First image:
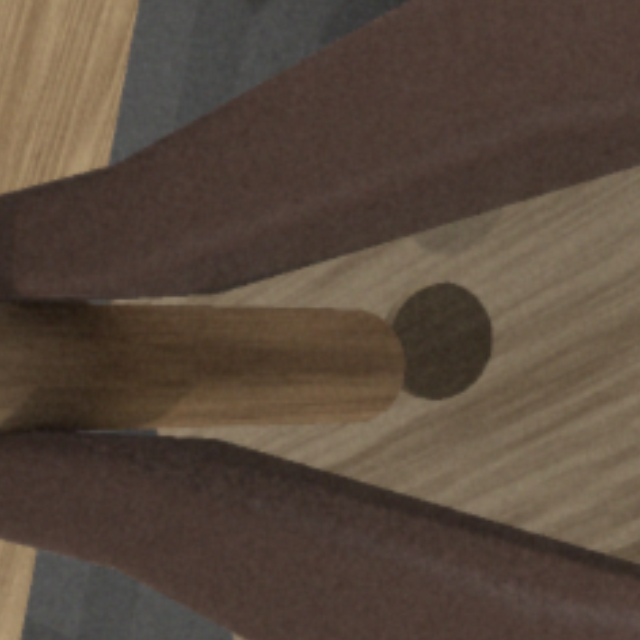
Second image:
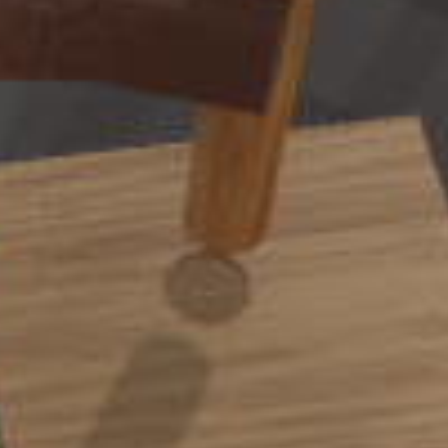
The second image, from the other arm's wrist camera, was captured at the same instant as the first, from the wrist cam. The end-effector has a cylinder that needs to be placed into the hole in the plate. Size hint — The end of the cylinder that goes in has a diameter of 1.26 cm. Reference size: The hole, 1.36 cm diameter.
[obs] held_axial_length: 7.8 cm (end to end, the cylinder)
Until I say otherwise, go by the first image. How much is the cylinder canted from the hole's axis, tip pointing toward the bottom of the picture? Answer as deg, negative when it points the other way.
-3

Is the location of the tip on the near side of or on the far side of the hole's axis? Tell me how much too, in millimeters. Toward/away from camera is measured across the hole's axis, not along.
0.4 mm to the far side
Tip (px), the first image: [352, 366]
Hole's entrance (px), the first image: [434, 340]
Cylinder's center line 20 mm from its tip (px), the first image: [225, 366]
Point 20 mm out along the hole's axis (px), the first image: [317, 330]
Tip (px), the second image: [225, 220]
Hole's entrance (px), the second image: [207, 287]
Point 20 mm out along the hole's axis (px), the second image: [219, 211]
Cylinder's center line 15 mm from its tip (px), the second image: [236, 155]
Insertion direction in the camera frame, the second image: [0.02, 0.58, 0.82]
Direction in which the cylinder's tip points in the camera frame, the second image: [0.00, 0.62, 0.79]
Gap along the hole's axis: 13.2 mm
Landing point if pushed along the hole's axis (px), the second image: [217, 270]
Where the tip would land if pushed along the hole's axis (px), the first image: [428, 371]
